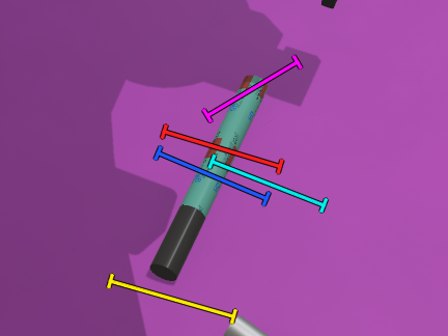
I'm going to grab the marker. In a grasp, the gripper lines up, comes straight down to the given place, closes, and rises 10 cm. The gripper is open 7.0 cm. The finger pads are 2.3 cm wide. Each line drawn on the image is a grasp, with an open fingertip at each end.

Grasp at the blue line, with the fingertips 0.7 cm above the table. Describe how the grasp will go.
It's held firmly, and lifts cleanly.
